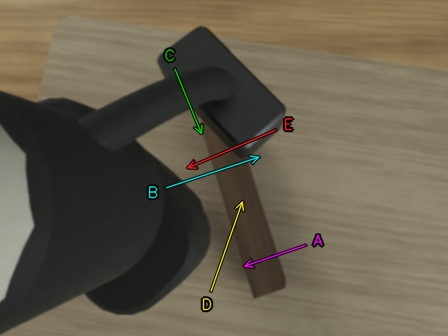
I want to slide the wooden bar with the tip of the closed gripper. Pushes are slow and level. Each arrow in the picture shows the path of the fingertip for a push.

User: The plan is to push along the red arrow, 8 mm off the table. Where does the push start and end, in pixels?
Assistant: From (275, 130) to (188, 167)

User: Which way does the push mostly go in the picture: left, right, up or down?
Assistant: left

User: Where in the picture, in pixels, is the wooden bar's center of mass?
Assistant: (243, 202)

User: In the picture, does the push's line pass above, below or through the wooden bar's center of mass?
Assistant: Above it

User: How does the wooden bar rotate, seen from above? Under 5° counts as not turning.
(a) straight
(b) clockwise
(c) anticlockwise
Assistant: c
